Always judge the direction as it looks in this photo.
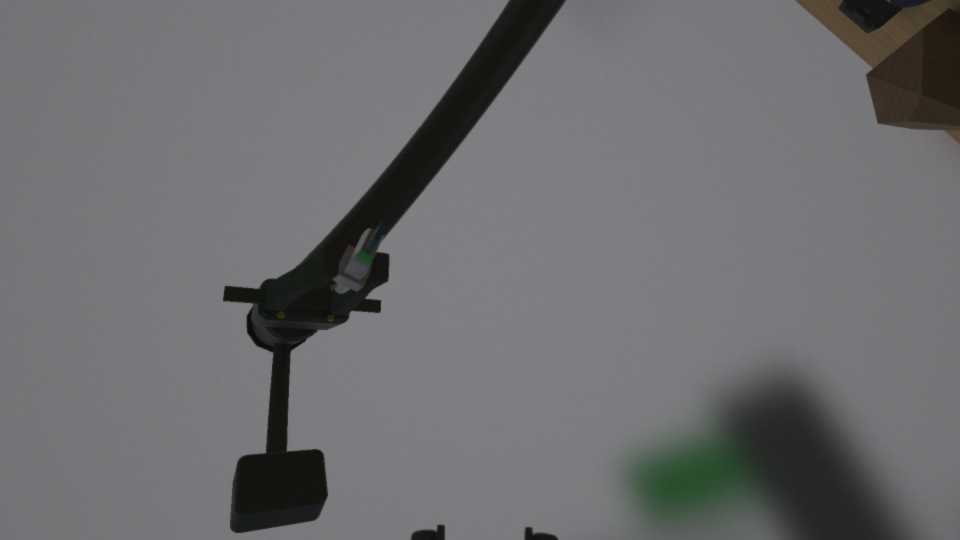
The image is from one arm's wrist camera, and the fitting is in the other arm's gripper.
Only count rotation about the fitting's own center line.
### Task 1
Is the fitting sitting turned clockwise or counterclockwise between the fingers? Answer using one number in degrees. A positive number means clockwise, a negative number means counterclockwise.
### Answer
22
